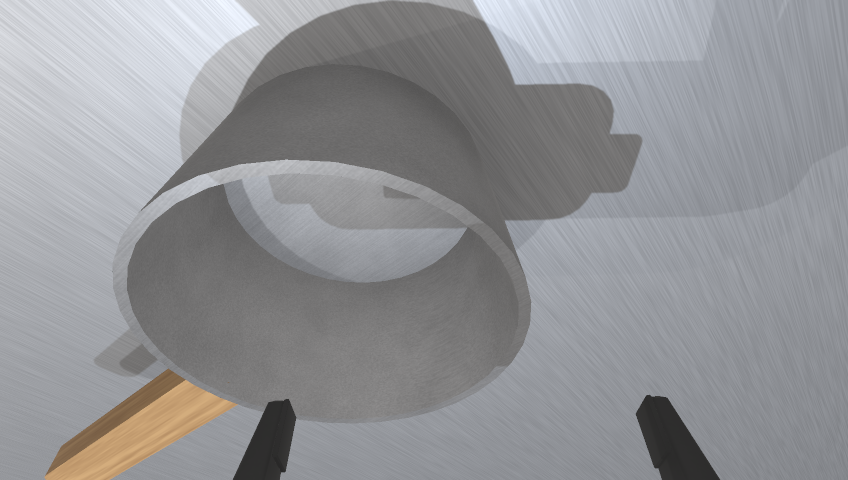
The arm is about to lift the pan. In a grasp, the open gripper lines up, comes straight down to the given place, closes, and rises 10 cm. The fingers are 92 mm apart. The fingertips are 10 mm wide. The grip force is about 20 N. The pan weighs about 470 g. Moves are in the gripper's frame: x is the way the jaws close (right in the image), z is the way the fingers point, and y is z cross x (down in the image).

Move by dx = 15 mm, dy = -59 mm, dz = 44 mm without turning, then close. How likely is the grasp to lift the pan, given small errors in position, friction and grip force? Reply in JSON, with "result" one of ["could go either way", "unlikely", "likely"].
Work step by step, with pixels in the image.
Open fingertips: (340, 122) and (710, 117)
Their height above the table: 44 mm
Way in: a finger hits the pan at (326, 161).
Answer: {"result": "unlikely"}

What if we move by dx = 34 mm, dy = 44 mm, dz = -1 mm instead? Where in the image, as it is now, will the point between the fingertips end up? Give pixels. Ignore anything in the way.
(564, 476)

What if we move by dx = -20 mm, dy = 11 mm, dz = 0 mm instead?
(392, 426)

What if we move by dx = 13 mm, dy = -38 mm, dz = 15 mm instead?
(525, 262)

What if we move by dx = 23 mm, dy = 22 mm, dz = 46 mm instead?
(517, 317)

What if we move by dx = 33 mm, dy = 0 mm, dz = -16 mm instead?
(606, 467)

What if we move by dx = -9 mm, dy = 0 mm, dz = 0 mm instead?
(431, 406)

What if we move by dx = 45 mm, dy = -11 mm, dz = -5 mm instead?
(655, 400)
